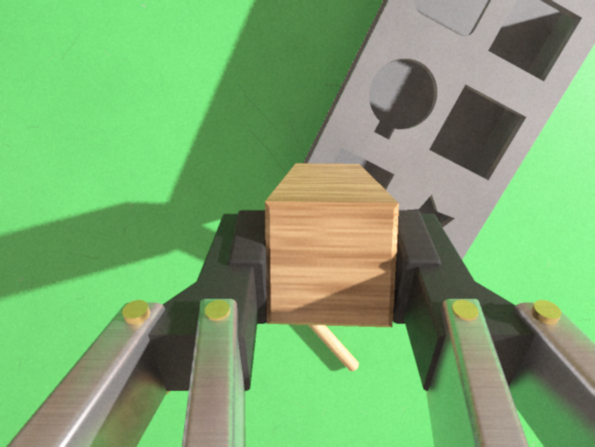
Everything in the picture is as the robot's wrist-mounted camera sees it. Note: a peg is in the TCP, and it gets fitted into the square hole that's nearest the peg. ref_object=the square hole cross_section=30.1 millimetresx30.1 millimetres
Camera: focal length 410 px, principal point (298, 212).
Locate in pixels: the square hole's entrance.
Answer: (354, 187)
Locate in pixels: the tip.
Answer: (326, 194)
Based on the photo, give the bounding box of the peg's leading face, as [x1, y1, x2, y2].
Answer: [298, 165, 355, 222]
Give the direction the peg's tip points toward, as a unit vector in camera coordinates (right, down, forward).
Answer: [0.06, -0.20, 0.98]
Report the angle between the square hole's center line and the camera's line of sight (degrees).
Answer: 12
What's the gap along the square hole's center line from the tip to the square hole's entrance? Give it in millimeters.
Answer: Unclear when looking along the axis: probably 0 to 22 mm. A look from the side would help.
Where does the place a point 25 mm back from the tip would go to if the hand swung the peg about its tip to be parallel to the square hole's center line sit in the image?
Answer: (330, 204)
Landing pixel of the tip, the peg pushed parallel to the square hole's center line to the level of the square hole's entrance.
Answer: (325, 190)
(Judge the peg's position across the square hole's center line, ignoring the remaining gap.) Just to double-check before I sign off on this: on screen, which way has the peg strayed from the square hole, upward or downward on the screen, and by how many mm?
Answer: Downward, 1 mm
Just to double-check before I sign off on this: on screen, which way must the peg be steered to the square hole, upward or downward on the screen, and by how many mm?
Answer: Upward, 1 mm
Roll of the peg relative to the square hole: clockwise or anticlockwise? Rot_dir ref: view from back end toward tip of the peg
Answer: anticlockwise
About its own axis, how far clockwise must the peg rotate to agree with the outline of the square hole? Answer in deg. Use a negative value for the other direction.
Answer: 26
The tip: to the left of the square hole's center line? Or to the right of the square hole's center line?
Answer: left
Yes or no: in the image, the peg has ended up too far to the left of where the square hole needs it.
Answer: Yes
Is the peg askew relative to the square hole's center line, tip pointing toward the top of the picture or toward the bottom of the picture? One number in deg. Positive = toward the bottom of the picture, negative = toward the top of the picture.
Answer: 1
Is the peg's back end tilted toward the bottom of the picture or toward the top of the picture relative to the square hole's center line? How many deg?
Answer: 1° up
